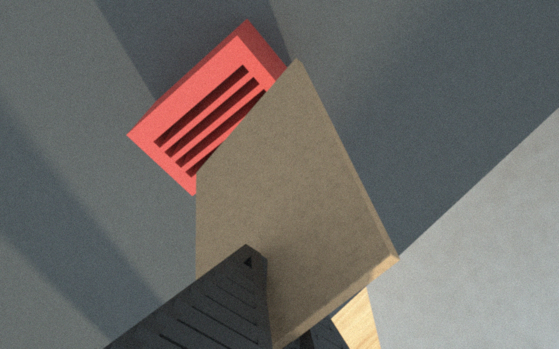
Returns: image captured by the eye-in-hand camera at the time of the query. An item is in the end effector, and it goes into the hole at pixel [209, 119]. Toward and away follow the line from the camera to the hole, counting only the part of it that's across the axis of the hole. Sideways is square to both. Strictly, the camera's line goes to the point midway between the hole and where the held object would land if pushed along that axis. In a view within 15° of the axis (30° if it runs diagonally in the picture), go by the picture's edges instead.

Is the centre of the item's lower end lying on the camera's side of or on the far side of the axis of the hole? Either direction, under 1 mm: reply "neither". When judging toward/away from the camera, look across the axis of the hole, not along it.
camera's side
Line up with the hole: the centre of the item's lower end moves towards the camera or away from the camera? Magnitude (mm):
25.1 mm away
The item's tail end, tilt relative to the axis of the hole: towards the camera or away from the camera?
away
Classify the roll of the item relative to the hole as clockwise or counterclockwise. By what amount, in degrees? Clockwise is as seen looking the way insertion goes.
10° counterclockwise
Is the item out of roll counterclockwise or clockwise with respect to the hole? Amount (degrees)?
10° counterclockwise
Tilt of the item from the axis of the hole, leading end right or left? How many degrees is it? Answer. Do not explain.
13° left
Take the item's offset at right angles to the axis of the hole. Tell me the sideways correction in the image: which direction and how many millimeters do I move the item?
Left, 14.7 mm
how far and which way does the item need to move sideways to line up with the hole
14.7 mm left
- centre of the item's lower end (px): [245, 121]
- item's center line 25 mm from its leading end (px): [252, 159]
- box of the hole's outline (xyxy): [164, 76, 259, 158]
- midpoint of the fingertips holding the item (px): [271, 272]
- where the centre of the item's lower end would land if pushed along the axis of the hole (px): [254, 85]
